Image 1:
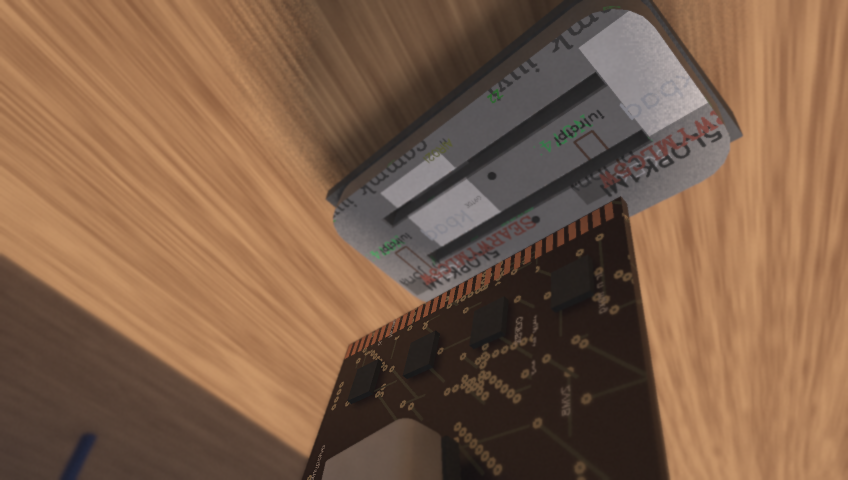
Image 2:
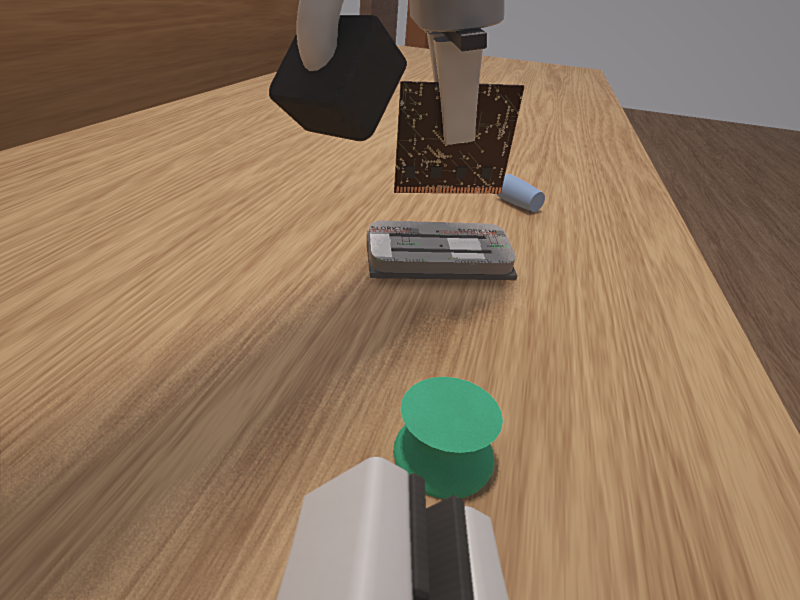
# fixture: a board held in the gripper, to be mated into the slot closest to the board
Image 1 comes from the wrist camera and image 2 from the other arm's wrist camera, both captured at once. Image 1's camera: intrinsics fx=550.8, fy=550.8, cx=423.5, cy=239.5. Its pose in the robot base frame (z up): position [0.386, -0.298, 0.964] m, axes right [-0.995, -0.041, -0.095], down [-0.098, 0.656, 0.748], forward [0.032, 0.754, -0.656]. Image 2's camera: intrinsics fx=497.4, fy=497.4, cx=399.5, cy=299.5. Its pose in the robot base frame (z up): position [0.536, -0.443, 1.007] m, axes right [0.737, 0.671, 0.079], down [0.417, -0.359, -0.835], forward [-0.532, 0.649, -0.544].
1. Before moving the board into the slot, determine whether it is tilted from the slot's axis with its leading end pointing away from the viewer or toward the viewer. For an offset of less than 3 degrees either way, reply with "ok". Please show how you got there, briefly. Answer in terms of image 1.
Leading end at (463, 285)
20 mm back along its center line: (445, 384)
If it were straight, that would be at (444, 387)
The difference has a component of 2.9 px toward the viewer
At about 3.71 px/mm, that's 2.9 / 3.71 = 0.8 mm
Its tail end leans asin(0.8 / 20) = 2° that way, so its leading end points away from the viewer
So: ok
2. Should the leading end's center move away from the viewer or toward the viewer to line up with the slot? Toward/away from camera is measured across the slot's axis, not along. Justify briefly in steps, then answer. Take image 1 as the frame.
Image 1: leading end at (463, 285), slot at (478, 161)
Image 2: leading end at (447, 192), slot at (442, 250)
Let g be the gap along the axis, d the offset away from image 1's camera, and s the offset to the right in image 1
s ≈ 1.7 mm
In image 1 it looks 21.1 mm out along the axis: 0.58 g + 0.81 d - 0.01 s = 21.1
In image 2 it looks 32.3 mm out along the axis: 0.83 g + 0.46 d + 0.32 s = 32.3
Solving: g = 39.5 mm, d = -2.2 mm
So: away
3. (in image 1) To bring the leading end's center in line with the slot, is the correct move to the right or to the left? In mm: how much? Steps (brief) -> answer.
Leading end at (463, 285), slot at (478, 161)
Gap along the axis ≈ 39.5 mm
Pushed straight in, it lands at (487, 154)
Its miss has a component of 7.5 px to the right
Scale that way ≈ 4.48 px/mm
Offset = 7.5 / 4.48 = 1.7 mm
So: left, 1.7 mm
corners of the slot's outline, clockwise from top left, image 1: (382, 219), (595, 72), (605, 84), (391, 227)
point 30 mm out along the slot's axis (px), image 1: (459, 254)
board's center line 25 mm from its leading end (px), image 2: (453, 150)
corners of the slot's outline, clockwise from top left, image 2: (391, 247), (491, 250), (492, 253), (391, 250)
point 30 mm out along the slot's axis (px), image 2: (450, 207)
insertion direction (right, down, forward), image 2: [-0.09, 0.76, 0.65]
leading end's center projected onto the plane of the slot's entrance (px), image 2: (437, 250)
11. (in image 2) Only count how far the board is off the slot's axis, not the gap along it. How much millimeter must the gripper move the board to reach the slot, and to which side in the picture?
2.7 mm to the right
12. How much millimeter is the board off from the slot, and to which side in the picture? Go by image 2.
2.7 mm to the left
